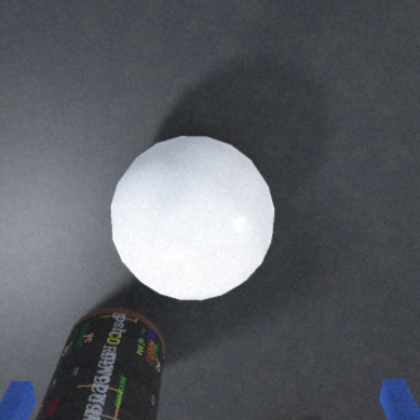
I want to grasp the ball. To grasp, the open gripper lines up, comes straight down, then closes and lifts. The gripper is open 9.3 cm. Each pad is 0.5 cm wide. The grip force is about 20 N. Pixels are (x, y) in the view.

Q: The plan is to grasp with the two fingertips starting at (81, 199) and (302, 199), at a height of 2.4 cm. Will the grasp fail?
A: No
